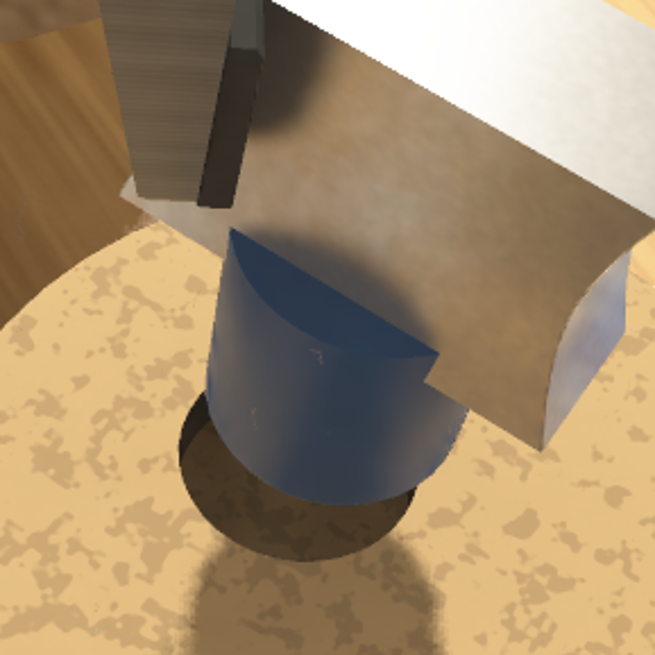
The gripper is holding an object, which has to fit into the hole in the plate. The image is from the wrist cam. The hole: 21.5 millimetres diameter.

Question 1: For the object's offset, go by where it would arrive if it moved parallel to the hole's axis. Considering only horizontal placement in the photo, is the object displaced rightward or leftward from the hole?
It's displaced rightward.
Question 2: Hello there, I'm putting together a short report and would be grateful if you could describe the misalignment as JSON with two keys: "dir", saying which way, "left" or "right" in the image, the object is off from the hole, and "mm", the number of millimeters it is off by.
{"dir": "right", "mm": 1.8}
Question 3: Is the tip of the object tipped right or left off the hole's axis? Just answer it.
left
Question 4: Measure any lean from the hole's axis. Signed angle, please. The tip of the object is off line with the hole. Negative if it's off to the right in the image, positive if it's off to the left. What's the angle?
2°
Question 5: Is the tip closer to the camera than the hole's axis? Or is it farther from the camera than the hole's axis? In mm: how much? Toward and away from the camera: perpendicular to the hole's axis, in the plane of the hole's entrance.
1.7 mm closer
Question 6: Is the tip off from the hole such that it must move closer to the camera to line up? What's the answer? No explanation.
no
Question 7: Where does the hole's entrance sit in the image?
(299, 454)
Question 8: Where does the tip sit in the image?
(332, 399)
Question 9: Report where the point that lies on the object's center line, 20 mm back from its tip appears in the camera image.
(380, 232)
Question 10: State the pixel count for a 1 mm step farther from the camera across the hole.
9.5
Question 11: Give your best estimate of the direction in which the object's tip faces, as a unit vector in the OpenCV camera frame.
[-0.13, 0.45, 0.88]
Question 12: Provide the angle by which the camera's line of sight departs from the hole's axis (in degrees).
33
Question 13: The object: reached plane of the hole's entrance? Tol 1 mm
no
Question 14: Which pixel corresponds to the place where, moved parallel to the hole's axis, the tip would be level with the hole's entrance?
(316, 474)
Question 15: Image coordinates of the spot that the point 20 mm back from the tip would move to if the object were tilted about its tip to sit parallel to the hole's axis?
(368, 231)
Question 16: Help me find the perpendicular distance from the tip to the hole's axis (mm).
2.5
